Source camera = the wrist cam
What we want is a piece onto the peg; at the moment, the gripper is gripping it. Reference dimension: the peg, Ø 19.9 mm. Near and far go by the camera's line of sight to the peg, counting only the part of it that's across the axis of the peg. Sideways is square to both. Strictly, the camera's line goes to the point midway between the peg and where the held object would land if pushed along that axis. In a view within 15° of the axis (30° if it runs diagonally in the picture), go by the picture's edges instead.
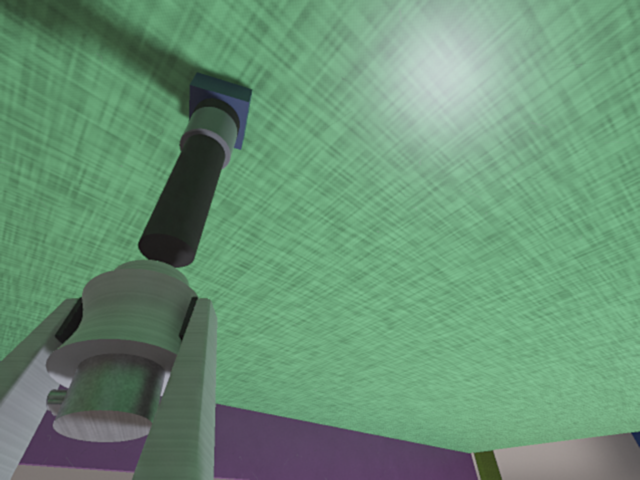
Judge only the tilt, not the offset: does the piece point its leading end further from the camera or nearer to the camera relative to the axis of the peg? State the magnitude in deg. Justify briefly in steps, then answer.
Leading end at (151, 284)
30 mm back along its center line: (125, 365)
If it were straight, that would be at (118, 370)
The difference has a component of 5.0 px nearer to the camera
At about 1.15 px/mm, that's 5.0 / 1.15 = 4.3 mm
Its tail end leans asin(4.3 / 30) = 8° that way, so its leading end points further from the camera
=> further, 8°
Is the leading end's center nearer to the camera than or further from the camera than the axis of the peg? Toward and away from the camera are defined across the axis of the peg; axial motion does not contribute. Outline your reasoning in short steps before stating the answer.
Leading end at (151, 284), peg at (166, 251)
Gap along the axis ≈ 11.4 mm
Pushed straight on, it lands at (161, 258)
Its miss has a component of 8.2 px further from the camera
Scale that way ≈ 1.55 px/mm
Offset = 8.2 / 1.55 = 5.3 mm
=> further
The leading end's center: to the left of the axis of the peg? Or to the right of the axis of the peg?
left
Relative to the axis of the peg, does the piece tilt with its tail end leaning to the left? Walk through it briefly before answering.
Leading end at (151, 284)
30 mm back along its center line: (125, 365)
If it were straight, that would be at (118, 370)
The difference has a component of 5.2 px to the right
At about 3.82 px/mm, that's 5.2 / 3.82 = 1.4 mm
Its tail end leans asin(1.4 / 30) = 3° that way, so its leading end points to the left
=> no
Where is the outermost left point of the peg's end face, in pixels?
(138, 242)
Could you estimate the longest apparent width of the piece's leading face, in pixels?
79 px
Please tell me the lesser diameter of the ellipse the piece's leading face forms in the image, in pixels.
45 px
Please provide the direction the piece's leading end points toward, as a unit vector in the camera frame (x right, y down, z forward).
[-0.11, -0.68, 0.72]
